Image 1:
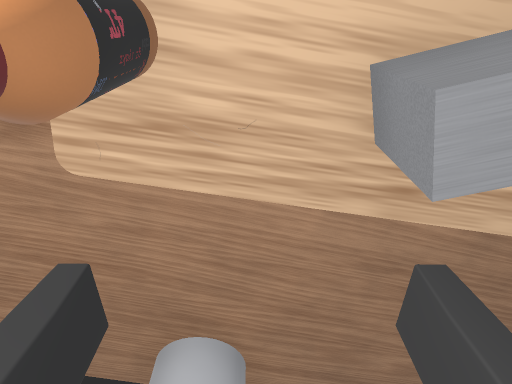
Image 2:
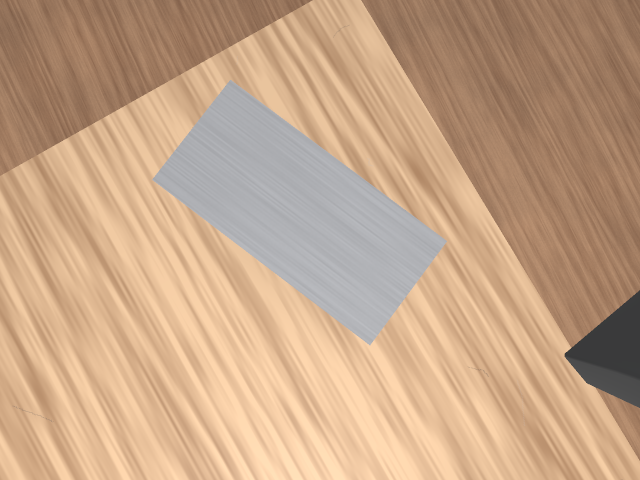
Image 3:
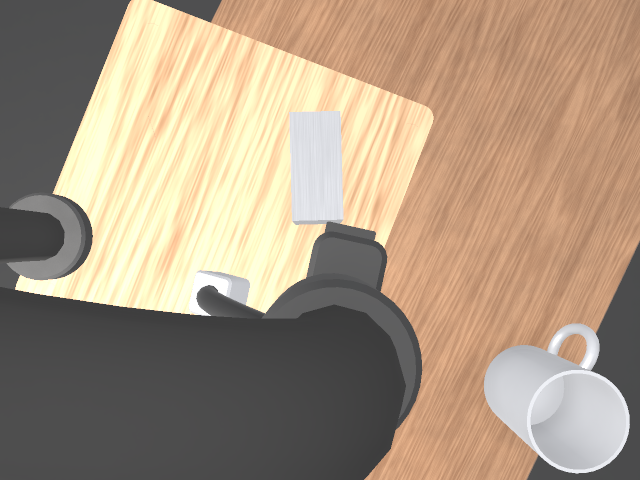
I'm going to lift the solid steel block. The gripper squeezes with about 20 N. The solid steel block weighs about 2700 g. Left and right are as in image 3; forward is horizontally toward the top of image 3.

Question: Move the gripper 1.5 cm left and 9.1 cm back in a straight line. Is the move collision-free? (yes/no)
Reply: yes
